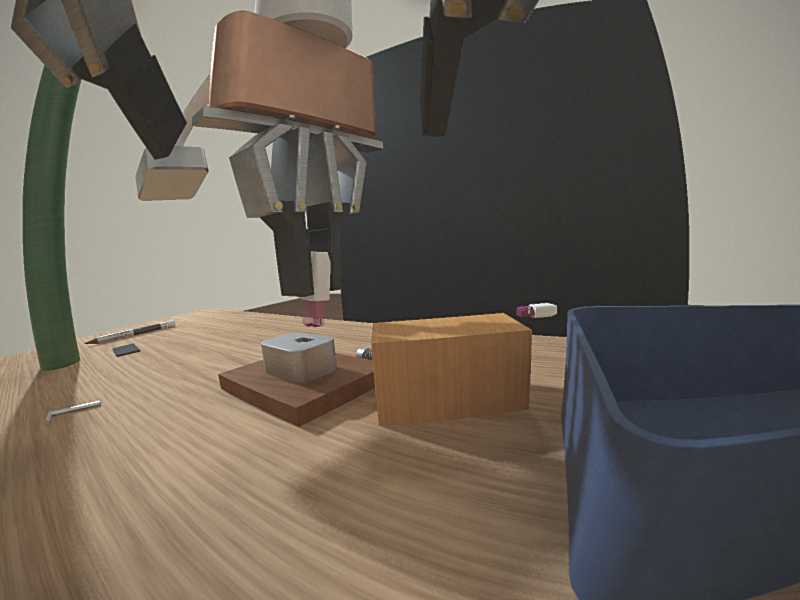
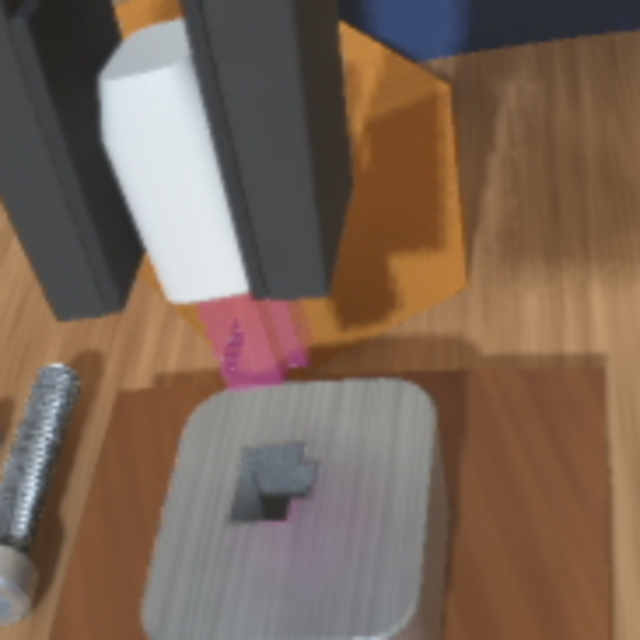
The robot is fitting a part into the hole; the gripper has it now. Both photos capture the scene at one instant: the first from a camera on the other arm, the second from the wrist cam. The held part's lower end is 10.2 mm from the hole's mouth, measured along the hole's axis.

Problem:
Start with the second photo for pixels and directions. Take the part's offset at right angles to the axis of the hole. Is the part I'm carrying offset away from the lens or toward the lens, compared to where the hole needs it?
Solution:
It's offset away from the lens.

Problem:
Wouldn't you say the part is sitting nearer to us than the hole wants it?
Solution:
No

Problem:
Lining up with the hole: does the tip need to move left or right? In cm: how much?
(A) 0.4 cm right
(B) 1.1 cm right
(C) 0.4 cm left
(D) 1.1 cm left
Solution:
C

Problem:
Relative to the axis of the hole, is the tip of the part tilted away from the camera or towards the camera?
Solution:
towards

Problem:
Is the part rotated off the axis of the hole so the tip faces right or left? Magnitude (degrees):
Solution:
right, 4°

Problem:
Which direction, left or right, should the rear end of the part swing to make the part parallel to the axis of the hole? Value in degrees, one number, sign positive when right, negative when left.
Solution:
4

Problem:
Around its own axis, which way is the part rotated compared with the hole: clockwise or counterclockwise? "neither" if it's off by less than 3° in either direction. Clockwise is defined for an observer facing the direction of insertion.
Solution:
neither
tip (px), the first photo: (313, 325)
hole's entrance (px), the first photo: (304, 339)
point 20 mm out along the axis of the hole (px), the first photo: (300, 307)
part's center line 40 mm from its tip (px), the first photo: (315, 255)
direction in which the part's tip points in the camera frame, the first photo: [-0.05, 0.99, 0.12]
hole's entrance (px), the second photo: (264, 483)
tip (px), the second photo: (265, 359)
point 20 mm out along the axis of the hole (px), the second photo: (228, 361)
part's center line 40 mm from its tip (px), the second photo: (161, 63)
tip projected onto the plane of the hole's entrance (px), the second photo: (281, 418)
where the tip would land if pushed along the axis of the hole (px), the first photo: (315, 342)
